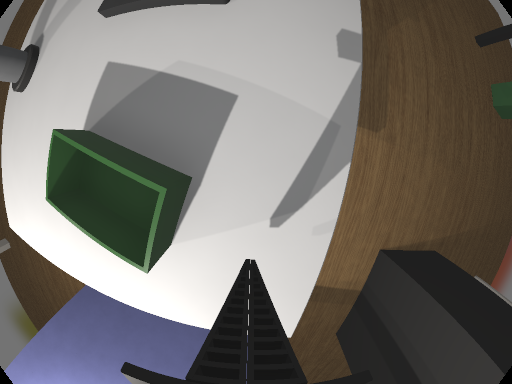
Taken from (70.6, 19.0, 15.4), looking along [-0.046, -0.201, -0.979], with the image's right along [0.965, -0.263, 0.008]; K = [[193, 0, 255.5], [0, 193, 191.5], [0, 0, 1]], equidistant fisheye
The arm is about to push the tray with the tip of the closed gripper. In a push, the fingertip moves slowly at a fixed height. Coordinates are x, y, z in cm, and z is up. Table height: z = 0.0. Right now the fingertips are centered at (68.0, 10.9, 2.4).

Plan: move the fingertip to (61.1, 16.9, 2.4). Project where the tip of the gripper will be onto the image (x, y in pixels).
(146, 214)

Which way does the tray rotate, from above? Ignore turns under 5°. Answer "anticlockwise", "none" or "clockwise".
none

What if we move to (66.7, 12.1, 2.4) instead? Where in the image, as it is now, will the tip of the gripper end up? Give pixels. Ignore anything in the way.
(230, 254)

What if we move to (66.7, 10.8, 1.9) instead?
(235, 264)
